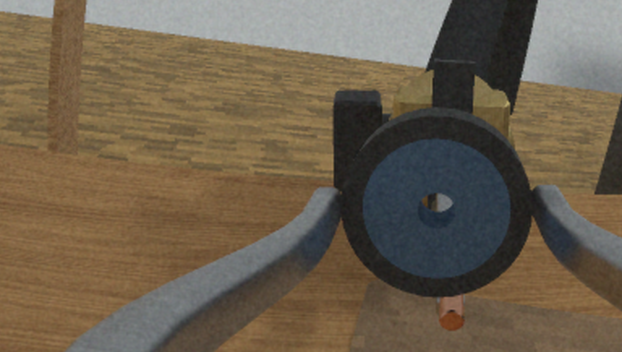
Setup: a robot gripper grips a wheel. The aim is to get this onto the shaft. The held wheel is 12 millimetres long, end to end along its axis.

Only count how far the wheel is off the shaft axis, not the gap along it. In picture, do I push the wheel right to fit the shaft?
Yes
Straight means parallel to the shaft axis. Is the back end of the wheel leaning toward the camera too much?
Yes
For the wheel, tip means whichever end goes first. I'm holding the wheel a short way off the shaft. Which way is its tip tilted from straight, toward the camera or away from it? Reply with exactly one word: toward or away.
away
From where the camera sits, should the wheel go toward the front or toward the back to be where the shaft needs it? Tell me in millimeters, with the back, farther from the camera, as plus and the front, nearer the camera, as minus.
+36.8 mm
